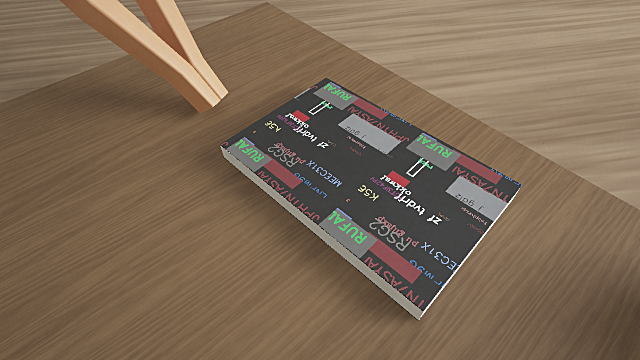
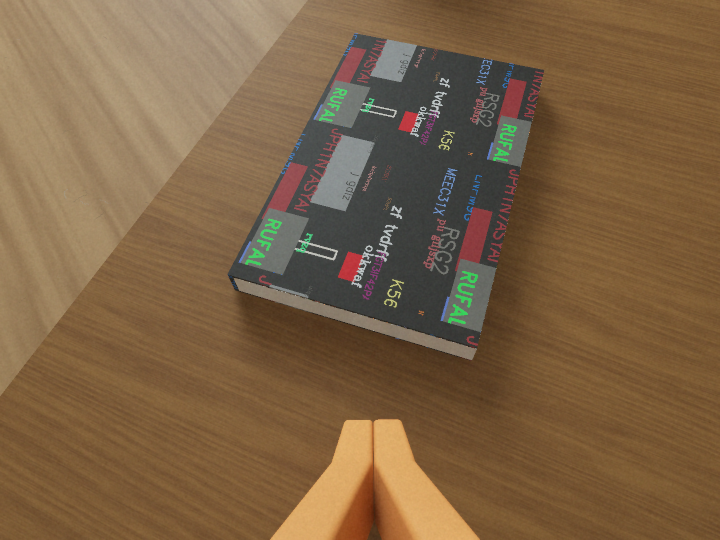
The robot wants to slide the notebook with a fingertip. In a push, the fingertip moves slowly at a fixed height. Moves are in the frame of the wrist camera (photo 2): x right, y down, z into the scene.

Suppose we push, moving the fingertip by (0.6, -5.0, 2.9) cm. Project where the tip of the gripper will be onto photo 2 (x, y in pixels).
(388, 281)

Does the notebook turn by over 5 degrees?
No

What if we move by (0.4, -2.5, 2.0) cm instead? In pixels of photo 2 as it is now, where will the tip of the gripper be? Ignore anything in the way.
(383, 356)
